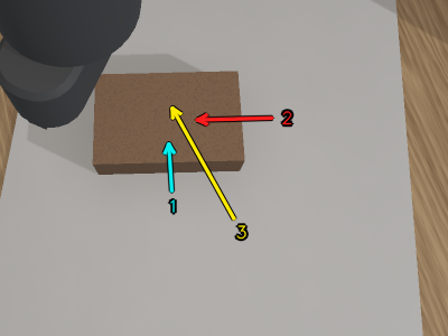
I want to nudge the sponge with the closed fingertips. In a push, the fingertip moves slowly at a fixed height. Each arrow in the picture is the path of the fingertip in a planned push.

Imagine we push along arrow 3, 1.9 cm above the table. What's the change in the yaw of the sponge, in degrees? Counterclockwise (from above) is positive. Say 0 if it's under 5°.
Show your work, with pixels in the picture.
The push goes from (233, 218) to (172, 108).
In the picture, it goes mostly up.
The center of mass is at (168, 123).
The push's line passes right of the center of mass.
Pushing up, right of the center of mass, turns it counterclockwise.
Answer: 28
